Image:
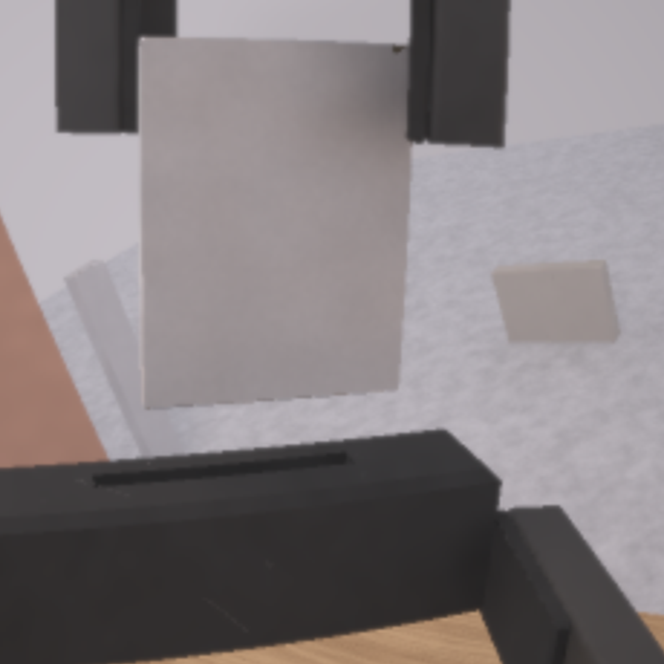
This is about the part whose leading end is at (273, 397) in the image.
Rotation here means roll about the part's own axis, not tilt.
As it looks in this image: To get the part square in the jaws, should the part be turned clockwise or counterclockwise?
clockwise
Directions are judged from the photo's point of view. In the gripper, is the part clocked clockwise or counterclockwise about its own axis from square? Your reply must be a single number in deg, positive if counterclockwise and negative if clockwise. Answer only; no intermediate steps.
25
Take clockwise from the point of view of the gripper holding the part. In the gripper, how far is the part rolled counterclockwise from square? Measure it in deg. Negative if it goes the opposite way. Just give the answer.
25
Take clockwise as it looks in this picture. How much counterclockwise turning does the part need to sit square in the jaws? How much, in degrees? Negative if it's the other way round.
-25
